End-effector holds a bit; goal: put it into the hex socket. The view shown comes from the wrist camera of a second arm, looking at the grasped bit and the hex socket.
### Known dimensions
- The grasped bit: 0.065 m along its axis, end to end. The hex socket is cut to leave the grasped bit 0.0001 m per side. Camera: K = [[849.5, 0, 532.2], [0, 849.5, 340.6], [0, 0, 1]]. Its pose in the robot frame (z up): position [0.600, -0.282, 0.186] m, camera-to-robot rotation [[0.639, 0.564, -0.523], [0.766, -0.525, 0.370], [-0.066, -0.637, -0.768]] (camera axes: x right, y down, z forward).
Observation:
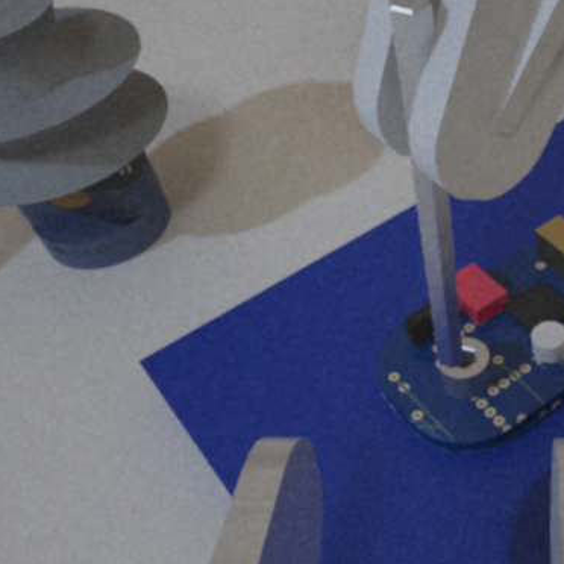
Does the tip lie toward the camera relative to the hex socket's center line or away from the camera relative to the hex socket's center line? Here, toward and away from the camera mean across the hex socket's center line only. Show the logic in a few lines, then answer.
Tip at (450, 357), hex socket at (463, 357)
Gap along the axis ≈ 14.2 mm
Pushed straight in, it lands at (462, 409)
Its miss has a component of 50.4 px toward the camera
Scale that way ≈ 4.54 px/mm
Offset = 50.4 / 4.54 = 11.1 mm
So: toward
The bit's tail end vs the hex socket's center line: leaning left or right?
right
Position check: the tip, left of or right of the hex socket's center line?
left
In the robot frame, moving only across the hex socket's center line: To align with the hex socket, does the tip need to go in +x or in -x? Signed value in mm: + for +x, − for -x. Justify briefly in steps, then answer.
Move right ≈ 2.1 mm, along [0.46, 0.89, 0.00]
Move away from the camera ≈ 11.1 mm, along [-0.89, 0.46, 0.00]
x: 2.1 × 0.46 + 11.1 × -0.89 = -8.9 mm
So: -8.9
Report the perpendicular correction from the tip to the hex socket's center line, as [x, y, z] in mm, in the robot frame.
[-8.9, 6.9, 0.0]
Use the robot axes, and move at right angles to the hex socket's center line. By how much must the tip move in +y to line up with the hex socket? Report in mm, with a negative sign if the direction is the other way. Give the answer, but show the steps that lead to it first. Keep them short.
Move right ≈ 2.1 mm, along [0.46, 0.89, 0.00]
Move away from the camera ≈ 11.1 mm, along [-0.89, 0.46, 0.00]
y: 2.1 × 0.89 + 11.1 × 0.46 = 7.0 mm
So: 7.0
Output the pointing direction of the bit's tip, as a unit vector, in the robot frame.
[-0.16, 0.02, -0.99]
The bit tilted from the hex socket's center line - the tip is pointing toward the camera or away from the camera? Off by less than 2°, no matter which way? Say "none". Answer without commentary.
away
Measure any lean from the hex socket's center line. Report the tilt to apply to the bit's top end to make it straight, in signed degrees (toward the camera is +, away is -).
-9°
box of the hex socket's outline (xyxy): [451, 347, 475, 367]
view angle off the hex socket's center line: 39°
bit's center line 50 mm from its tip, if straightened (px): (387, 79)
